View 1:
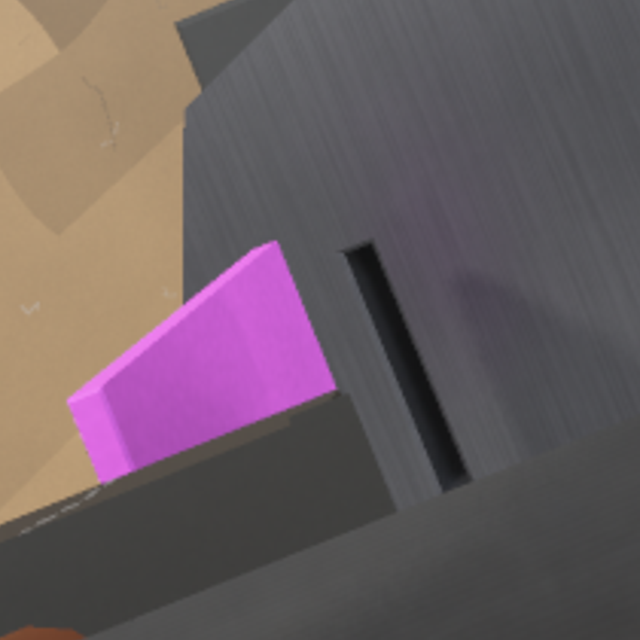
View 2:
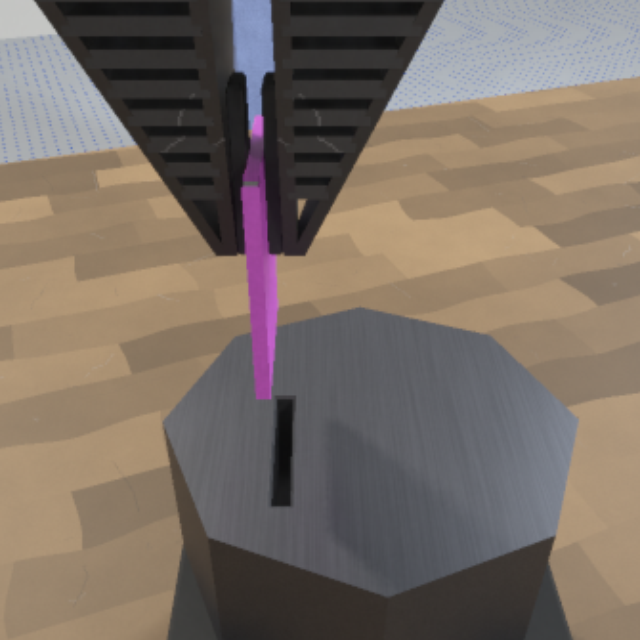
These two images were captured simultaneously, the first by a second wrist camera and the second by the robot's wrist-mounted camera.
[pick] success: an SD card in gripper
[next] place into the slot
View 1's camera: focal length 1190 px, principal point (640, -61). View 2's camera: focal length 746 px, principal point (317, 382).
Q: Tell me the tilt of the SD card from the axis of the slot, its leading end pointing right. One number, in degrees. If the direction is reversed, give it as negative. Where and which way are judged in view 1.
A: 0
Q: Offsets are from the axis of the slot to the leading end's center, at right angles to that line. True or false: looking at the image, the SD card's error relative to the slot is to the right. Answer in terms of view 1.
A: False
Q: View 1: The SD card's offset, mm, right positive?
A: -4 mm
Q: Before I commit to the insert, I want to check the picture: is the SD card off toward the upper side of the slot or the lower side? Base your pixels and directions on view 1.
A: It's off toward the upper side in the picture.
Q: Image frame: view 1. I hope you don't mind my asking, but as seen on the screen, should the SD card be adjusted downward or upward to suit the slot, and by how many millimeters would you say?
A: Downward, 5 mm
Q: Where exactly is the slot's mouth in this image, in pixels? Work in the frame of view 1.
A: (406, 369)
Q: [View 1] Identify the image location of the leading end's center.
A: (320, 379)
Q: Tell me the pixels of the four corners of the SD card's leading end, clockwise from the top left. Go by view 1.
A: (253, 249), (277, 239), (386, 510), (363, 519)
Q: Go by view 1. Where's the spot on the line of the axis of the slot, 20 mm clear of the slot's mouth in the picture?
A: (356, 462)
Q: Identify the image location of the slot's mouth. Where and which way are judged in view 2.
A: (283, 446)
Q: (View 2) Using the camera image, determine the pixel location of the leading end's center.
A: (267, 349)
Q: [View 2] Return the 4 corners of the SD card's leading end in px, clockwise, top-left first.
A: (265, 307), (277, 307), (270, 399), (256, 399)
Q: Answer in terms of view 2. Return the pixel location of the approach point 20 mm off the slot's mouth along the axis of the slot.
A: (279, 345)
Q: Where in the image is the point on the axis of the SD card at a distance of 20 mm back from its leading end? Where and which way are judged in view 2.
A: (261, 232)
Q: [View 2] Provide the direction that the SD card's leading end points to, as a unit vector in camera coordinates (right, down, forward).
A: [0.00, 0.78, 0.62]
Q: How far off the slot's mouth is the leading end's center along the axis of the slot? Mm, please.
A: 15 mm
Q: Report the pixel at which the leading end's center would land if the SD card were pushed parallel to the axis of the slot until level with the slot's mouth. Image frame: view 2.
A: (271, 422)
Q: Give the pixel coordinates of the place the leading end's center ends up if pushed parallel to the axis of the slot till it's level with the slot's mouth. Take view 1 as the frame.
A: (362, 321)
